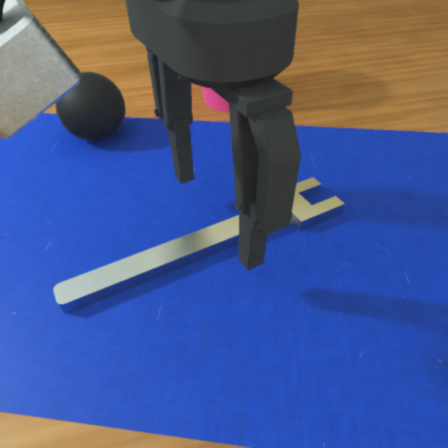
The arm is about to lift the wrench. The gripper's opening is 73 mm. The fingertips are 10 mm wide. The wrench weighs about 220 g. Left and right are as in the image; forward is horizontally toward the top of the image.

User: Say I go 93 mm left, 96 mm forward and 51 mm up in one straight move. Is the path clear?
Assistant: Yes.
